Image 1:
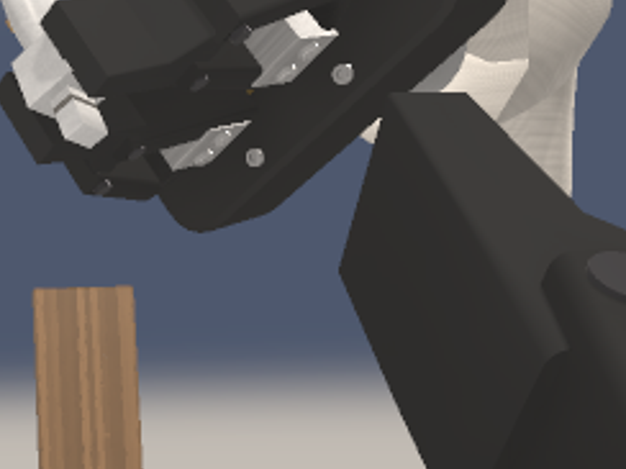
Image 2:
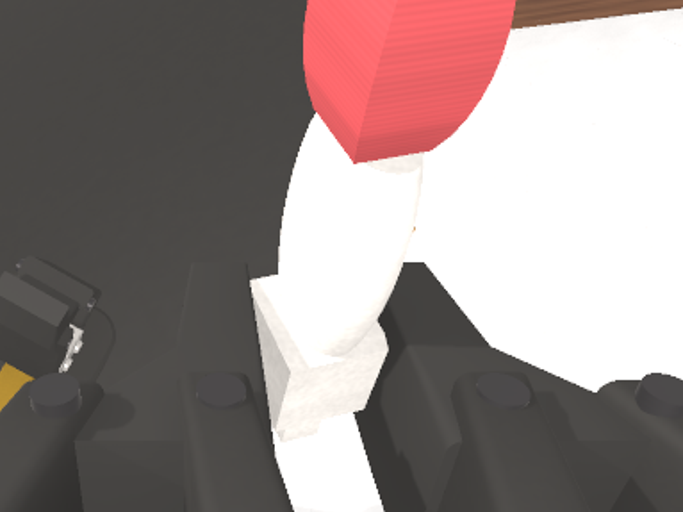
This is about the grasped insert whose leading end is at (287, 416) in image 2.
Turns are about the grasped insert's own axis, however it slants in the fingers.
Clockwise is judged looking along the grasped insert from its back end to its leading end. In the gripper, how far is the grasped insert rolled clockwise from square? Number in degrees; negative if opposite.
-16.4
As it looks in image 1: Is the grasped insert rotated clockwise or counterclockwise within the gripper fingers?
clockwise
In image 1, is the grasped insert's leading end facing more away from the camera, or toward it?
toward
